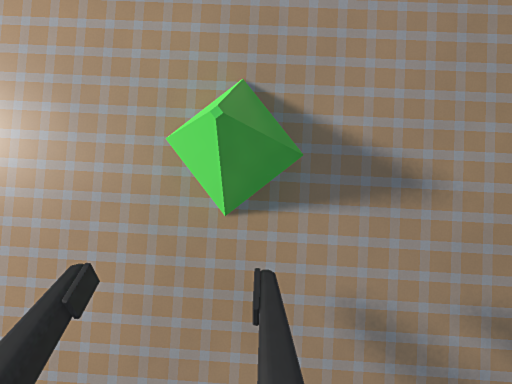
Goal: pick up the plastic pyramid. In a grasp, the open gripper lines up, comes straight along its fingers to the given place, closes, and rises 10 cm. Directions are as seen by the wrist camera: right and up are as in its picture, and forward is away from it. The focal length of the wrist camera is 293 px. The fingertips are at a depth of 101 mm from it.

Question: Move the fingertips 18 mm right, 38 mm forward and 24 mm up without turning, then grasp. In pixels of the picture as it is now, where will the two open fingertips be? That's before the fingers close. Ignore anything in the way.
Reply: [177, 200] and [293, 203]

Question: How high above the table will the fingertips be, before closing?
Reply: 22 mm

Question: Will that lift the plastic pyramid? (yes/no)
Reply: no
